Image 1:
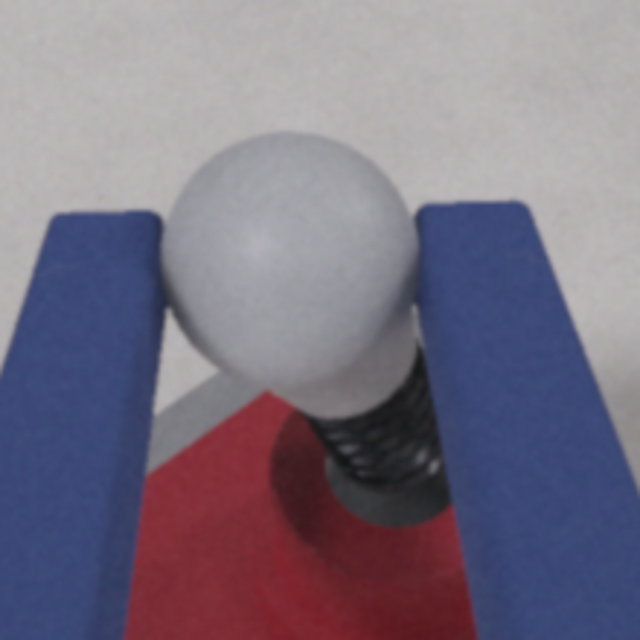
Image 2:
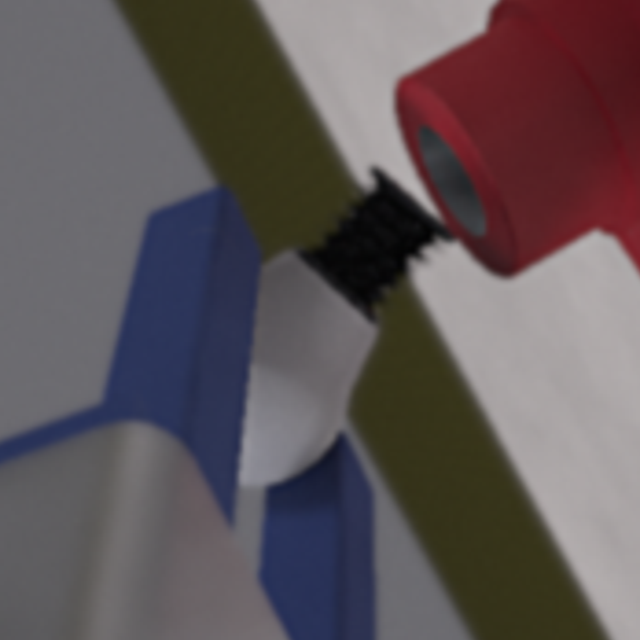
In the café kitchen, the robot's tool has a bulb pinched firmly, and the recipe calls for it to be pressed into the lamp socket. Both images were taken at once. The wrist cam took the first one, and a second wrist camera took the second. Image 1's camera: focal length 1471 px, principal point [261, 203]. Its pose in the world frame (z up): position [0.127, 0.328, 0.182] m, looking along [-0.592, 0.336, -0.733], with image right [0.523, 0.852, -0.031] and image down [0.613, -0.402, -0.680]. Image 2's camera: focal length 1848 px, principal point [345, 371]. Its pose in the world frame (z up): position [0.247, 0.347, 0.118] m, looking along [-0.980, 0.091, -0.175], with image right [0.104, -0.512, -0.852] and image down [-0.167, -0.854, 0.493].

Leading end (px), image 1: [395, 439]
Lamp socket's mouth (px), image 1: [394, 467]
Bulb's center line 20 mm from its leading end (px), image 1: [313, 300]
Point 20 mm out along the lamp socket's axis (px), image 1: [403, 333]
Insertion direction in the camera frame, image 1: [0.03, 0.68, 0.73]
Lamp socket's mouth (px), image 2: [451, 181]
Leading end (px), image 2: [415, 201]
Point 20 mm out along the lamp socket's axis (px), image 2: [281, 277]
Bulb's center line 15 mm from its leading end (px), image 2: [315, 311]
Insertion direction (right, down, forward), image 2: [0.85, -0.49, 0.17]
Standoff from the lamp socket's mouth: 4.3 mm
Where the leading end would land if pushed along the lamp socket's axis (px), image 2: [451, 181]
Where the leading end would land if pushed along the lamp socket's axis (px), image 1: [394, 465]
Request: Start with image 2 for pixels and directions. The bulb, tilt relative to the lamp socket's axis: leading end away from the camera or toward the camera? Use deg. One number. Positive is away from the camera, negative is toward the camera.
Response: -12
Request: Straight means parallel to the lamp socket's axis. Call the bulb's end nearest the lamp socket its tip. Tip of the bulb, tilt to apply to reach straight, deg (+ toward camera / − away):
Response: -12°
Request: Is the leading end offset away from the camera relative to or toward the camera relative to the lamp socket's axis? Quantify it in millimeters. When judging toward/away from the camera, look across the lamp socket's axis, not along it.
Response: Away, 0.2 mm
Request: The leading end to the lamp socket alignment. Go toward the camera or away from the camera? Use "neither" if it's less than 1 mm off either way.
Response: neither
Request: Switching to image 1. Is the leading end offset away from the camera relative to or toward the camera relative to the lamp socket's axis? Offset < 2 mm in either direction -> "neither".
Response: neither
